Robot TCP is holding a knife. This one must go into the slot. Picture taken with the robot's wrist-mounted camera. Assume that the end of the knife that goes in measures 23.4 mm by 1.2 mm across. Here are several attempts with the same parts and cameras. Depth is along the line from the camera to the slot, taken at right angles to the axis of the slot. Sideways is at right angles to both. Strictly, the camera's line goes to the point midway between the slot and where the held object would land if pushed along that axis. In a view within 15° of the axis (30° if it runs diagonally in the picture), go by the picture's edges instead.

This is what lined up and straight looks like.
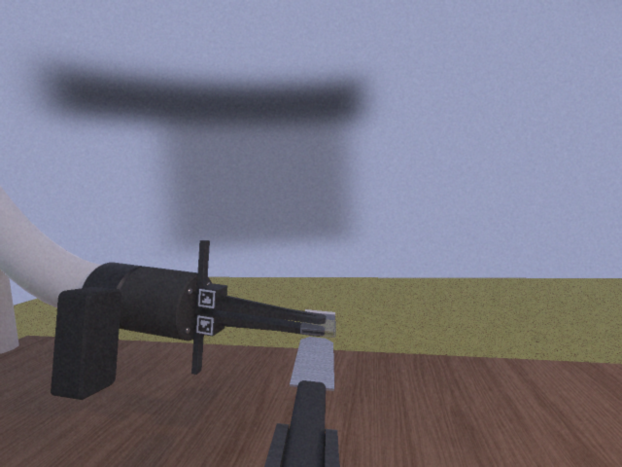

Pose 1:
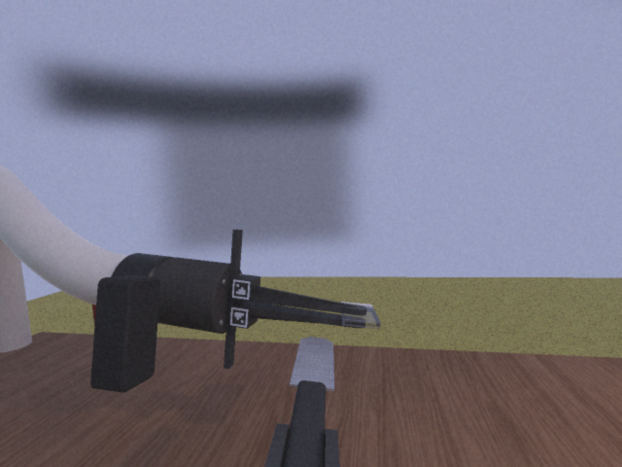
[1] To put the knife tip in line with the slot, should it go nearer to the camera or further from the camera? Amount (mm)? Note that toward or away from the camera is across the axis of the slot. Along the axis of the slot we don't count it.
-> Nearer, 7 mm

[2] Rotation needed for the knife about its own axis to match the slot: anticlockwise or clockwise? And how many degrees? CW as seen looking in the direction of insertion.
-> Anticlockwise, 1°

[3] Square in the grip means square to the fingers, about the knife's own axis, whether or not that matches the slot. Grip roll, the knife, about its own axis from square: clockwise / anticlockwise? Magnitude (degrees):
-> Clockwise, 1°

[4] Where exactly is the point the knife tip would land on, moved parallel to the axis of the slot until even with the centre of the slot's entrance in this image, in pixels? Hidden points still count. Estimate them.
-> (317, 336)

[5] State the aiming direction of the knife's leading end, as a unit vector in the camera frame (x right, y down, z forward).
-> [0.06, -0.04, 1.00]

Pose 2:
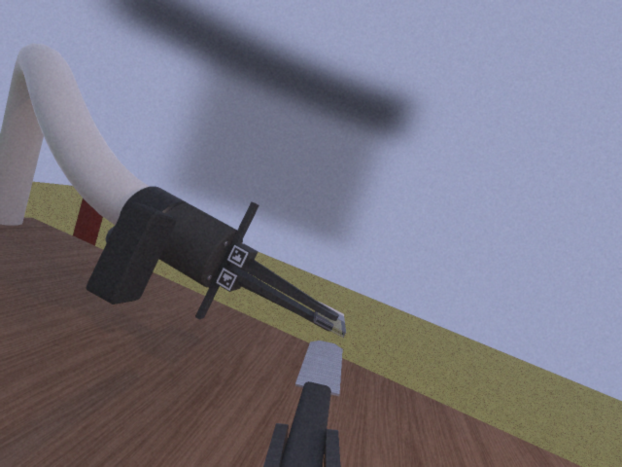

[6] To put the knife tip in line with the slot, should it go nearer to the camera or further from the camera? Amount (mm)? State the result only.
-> Nearer, 3 mm

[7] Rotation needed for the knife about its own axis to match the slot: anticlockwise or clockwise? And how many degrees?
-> Clockwise, 17°

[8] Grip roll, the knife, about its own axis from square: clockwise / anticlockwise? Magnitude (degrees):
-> Clockwise, 6°

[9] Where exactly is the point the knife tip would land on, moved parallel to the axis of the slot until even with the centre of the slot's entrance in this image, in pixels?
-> (327, 330)

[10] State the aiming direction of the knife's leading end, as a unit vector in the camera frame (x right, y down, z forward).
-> [0.12, -0.01, 0.99]

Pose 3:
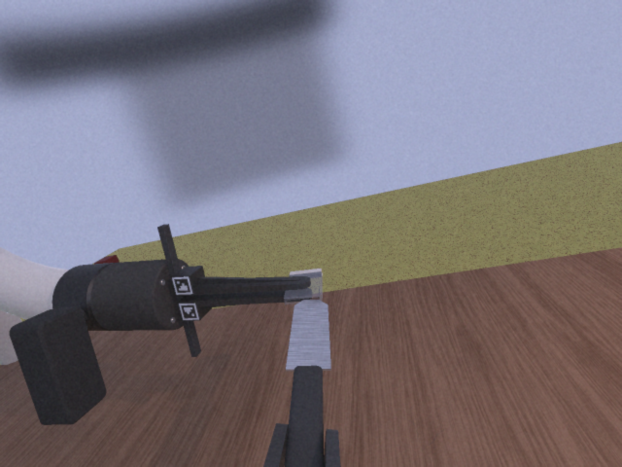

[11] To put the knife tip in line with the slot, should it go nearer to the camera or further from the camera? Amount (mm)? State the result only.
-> Further, 1 mm

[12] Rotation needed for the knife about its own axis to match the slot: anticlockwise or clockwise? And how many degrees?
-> Anticlockwise, 6°

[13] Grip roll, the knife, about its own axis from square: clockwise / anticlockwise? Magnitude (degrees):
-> Anticlockwise, 5°

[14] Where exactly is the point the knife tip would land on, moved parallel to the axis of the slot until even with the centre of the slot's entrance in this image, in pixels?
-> (311, 299)

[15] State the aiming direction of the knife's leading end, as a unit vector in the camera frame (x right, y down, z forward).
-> [0.02, -0.31, 0.95]

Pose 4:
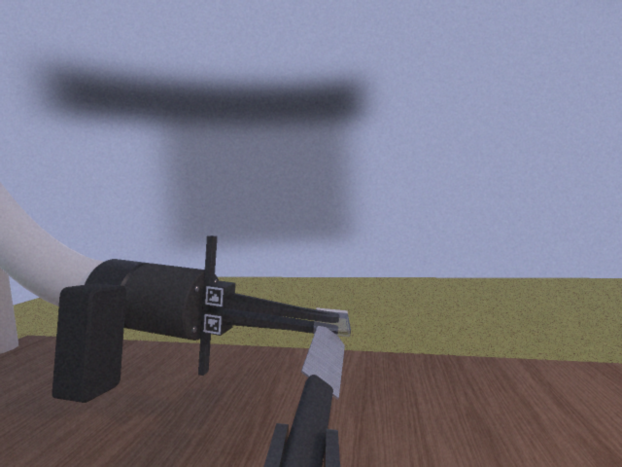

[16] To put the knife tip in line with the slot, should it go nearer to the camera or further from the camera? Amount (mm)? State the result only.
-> 0 mm

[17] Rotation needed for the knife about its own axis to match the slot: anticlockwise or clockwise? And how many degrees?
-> Anticlockwise, 31°

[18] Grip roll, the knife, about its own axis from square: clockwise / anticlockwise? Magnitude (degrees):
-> Clockwise, 31°

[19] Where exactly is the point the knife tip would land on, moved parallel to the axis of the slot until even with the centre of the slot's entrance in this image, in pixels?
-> (331, 331)

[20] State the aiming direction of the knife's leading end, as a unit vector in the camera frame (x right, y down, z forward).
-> [0.15, -0.09, 0.98]

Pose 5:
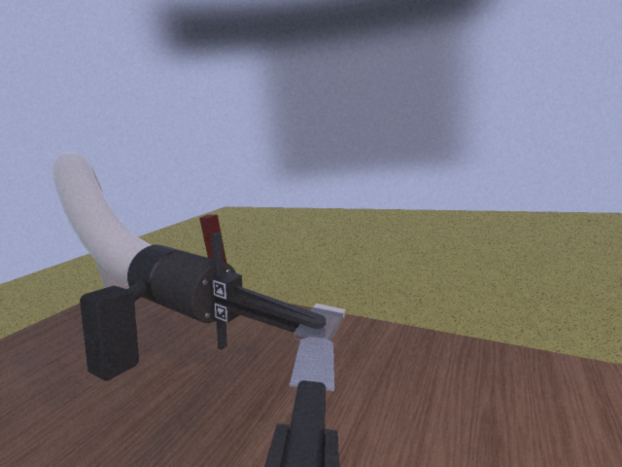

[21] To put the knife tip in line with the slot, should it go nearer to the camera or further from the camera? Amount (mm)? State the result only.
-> Further, 7 mm

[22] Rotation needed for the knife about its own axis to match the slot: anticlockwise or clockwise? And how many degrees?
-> 0°

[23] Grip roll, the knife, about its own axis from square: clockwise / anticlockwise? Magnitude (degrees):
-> 0°

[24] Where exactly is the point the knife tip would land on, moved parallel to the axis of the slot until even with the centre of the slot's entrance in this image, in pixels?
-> (318, 336)

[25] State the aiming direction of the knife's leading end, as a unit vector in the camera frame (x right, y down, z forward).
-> [0.06, -0.04, 1.00]

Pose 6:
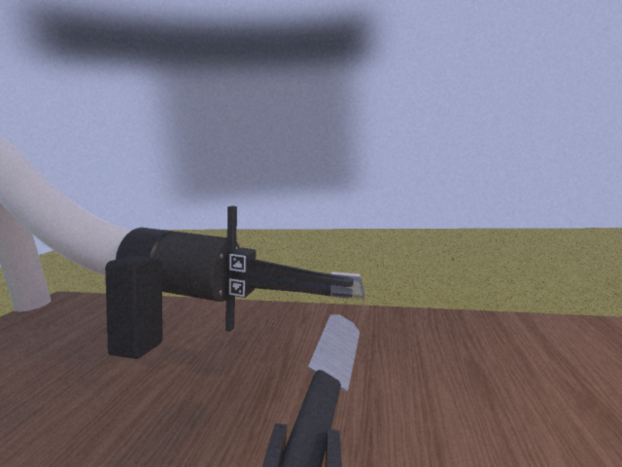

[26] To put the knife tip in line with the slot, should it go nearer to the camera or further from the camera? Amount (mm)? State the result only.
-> Nearer, 6 mm

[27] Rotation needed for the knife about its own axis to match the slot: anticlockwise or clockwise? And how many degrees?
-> Anticlockwise, 24°

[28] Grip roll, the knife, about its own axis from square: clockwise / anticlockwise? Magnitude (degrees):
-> Clockwise, 24°

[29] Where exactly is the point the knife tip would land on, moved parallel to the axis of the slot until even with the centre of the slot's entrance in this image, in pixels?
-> (344, 302)

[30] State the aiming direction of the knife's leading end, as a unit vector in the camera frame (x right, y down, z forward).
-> [0.24, -0.18, 0.95]

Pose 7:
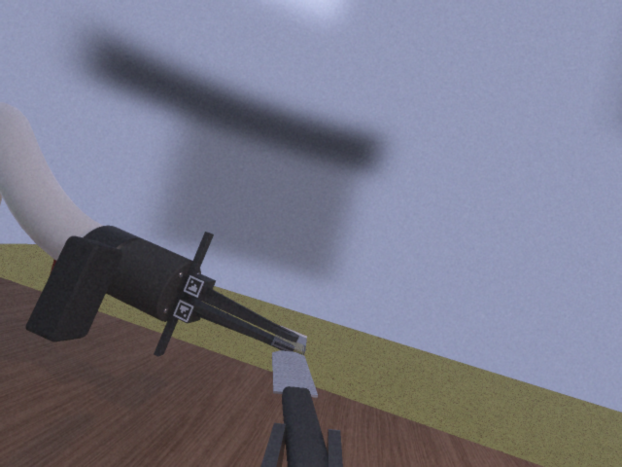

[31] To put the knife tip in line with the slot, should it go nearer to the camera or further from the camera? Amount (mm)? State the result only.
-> Further, 4 mm

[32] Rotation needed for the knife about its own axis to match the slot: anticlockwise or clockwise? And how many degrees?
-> Clockwise, 13°

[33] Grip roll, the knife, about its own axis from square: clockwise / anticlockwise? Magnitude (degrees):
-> Clockwise, 4°

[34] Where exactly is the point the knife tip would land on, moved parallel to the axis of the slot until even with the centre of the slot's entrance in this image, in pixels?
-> (290, 343)

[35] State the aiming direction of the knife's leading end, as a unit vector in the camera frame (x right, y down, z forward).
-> [-0.13, 0.05, 0.99]
